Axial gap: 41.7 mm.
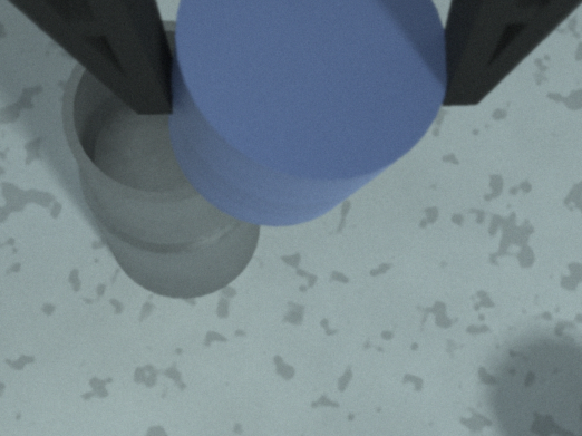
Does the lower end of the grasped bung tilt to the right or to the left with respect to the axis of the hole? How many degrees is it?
Left, 10 degrees
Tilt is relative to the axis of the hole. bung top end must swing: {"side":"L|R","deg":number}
{"side":"L","deg":10}
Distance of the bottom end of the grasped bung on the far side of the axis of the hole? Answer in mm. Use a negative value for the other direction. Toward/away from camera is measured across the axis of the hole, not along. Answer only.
-21.5
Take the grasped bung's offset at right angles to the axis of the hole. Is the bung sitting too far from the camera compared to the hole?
No
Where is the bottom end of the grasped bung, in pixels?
(270, 128)
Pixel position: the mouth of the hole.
(159, 110)
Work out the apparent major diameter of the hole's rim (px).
172 px
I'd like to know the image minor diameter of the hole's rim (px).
161 px
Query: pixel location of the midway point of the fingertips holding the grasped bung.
(306, 81)
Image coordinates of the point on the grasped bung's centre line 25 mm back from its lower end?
(313, 50)
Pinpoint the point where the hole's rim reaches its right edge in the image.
(244, 103)
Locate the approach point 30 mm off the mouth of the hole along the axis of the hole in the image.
(143, 35)
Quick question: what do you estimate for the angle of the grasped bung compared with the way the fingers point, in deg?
14 degrees
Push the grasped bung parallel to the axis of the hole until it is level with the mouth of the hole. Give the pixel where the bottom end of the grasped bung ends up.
(264, 212)
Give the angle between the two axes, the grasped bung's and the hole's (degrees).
10 degrees
